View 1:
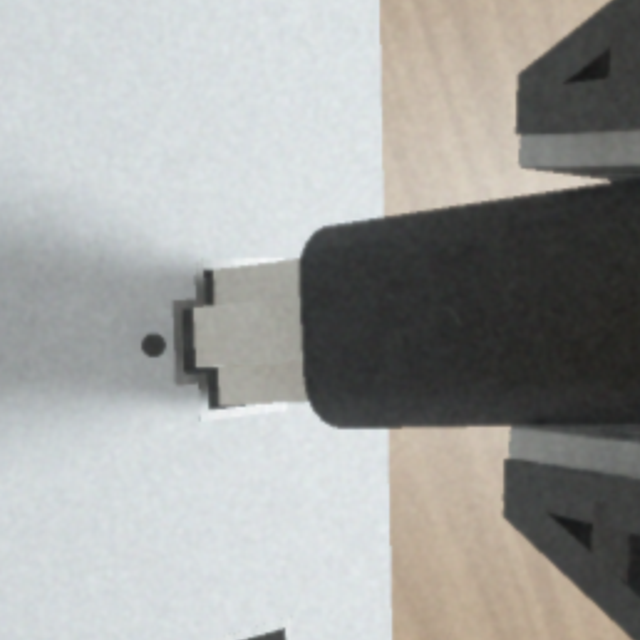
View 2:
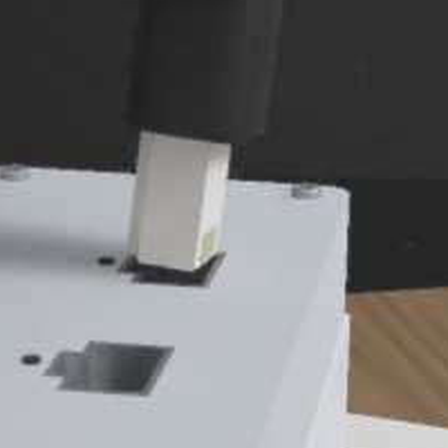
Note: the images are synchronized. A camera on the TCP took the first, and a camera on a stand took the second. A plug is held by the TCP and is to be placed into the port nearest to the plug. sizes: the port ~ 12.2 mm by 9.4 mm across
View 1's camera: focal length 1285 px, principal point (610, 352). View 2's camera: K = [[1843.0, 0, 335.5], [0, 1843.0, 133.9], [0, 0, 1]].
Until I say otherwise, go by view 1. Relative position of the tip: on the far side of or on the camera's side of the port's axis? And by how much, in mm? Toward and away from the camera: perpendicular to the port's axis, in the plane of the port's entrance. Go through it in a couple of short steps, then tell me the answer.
View 1: tip at (246, 337), port at (242, 337)
View 2: tip at (177, 258), port at (179, 267)
Let g be the gap along the axis, d the offset away from view 1's camera, and s the offset downward in view 1
s ≈ -0.1 mm
In view 1 it looks 0.3 mm out along the axis: 0.56 g + 0.83 d = 0.3
In view 2 it looks 1.0 mm out along the axis: 0.95 g - 0.1 d - 0.28 s = 1.0
Solving: g = 1.0 mm, d = -0.3 mm
=> camera's side, 0.3 mm
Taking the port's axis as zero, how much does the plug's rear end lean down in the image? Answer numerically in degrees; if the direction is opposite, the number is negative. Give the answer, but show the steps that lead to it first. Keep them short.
Tip at (246, 337)
30 mm back along its center line: (509, 315)
If it were straight, that would be at (486, 362)
The difference has a component of 50.2 px up in the image
At about 13.71 px/mm, that's 50.2 / 13.71 = 3.7 mm
Its rear end leans asin(3.7 / 30) = 7° that way, so its tip points down in the image
=> -7
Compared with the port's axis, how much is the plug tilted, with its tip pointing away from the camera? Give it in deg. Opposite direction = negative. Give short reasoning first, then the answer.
Tip at (246, 337)
30 mm back along its center line: (509, 315)
If it were straight, that would be at (486, 362)
The difference has a component of 21.5 px away from the camera
At about 9.77 px/mm, that's 21.5 / 9.77 = 2.2 mm
Its rear end leans asin(2.2 / 30) = 4° that way, so its tip points towards the camera
=> -4
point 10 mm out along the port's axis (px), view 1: (311, 344)
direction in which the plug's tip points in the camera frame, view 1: [-0.81, 0.05, 0.58]
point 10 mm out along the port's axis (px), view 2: (181, 183)
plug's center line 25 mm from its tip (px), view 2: (206, 43)
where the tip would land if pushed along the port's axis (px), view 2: (177, 267)
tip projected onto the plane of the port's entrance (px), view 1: (239, 336)
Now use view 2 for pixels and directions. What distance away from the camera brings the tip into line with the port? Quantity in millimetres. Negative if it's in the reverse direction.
-0.1
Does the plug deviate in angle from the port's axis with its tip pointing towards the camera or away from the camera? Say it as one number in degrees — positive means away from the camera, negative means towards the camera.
-5
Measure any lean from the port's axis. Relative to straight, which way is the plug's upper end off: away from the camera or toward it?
Its upper end is off away from the camera.
